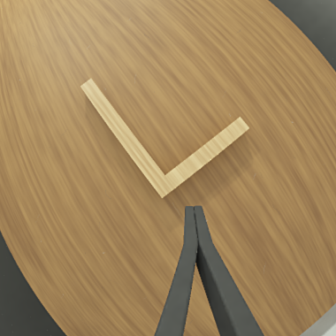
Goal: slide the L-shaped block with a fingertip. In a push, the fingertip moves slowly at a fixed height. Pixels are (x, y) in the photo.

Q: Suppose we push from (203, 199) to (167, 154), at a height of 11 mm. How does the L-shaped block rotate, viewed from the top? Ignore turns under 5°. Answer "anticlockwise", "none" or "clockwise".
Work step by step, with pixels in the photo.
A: In the photo, it goes mostly up.
The center of mass is at (155, 140).
The push's line passes through the center of mass.
Pushing up, through the center of mass, slides it with almost no turn.
Answer: none
